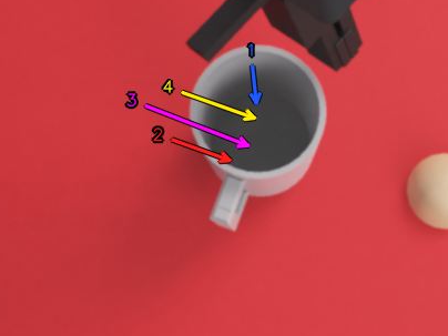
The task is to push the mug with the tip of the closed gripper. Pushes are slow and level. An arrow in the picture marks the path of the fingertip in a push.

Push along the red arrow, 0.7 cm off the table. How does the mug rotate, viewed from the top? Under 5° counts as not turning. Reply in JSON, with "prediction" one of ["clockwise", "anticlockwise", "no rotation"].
{"prediction": "anticlockwise"}

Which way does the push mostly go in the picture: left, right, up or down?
right
